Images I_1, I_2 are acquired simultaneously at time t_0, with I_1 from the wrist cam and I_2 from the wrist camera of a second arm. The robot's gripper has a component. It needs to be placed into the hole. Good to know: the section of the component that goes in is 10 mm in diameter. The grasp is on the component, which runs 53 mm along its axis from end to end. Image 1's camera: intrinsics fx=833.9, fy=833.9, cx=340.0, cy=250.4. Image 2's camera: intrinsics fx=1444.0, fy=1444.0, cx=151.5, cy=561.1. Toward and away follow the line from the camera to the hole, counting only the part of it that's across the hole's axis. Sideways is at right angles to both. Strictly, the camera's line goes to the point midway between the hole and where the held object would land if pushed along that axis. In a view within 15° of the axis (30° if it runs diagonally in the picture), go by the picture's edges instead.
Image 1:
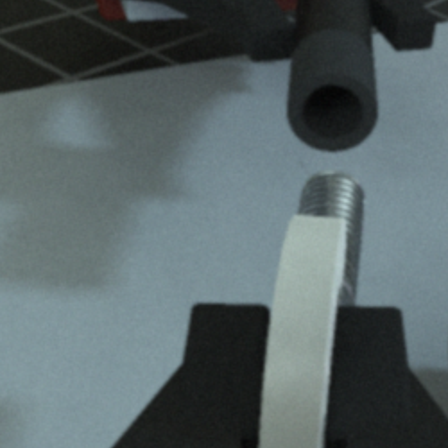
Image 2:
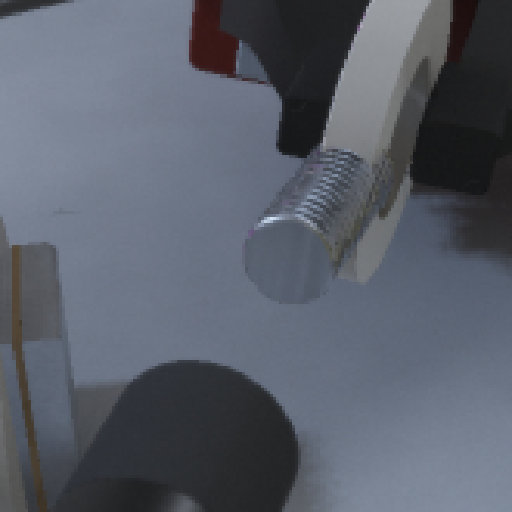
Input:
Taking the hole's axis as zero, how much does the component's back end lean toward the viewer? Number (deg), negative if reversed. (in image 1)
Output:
0.6
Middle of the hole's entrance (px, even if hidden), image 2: (205, 443)

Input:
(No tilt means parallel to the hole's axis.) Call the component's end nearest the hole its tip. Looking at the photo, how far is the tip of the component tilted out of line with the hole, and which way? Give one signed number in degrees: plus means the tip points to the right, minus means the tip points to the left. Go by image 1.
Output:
4.9°
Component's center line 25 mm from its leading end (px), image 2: (355, 167)
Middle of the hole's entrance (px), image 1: (332, 113)
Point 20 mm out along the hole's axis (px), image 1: (332, 174)
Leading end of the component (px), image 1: (333, 196)
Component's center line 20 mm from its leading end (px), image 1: (320, 280)
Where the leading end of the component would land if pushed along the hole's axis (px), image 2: (207, 418)
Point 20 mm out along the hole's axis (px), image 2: (260, 332)
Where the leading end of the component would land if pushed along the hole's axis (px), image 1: (333, 101)

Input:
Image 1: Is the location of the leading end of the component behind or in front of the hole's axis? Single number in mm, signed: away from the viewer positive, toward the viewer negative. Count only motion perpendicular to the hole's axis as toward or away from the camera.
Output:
-3

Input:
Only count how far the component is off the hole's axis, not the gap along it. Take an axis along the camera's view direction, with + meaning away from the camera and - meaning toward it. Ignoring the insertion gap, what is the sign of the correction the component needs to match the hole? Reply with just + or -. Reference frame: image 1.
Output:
+
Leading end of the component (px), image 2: (287, 262)

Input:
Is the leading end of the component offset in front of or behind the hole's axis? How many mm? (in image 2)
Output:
2 mm in front
